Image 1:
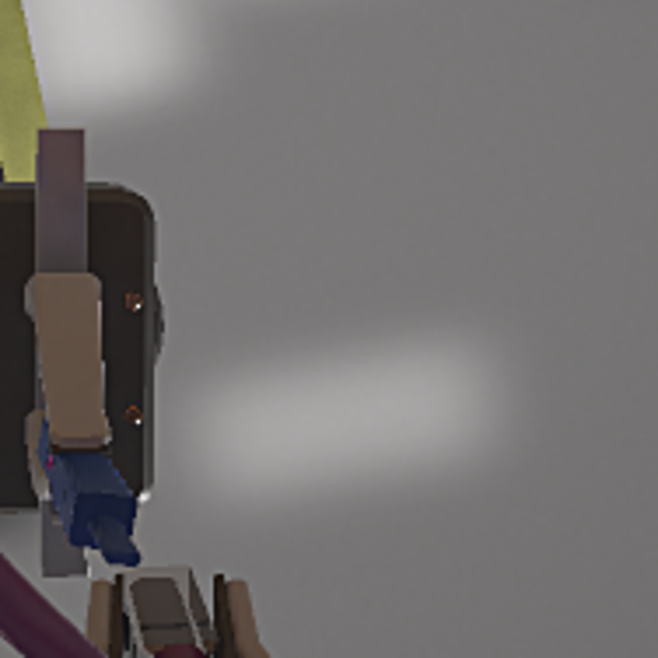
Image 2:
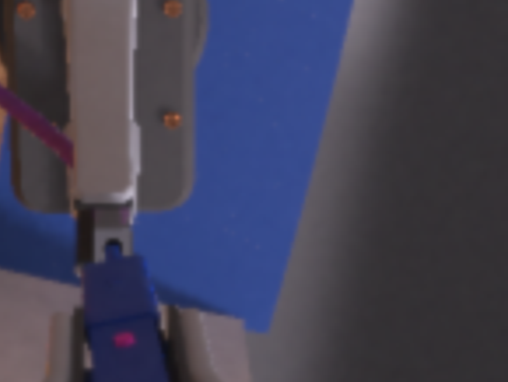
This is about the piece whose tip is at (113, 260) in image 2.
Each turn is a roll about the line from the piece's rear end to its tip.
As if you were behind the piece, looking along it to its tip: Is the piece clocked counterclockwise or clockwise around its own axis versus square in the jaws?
Counterclockwise
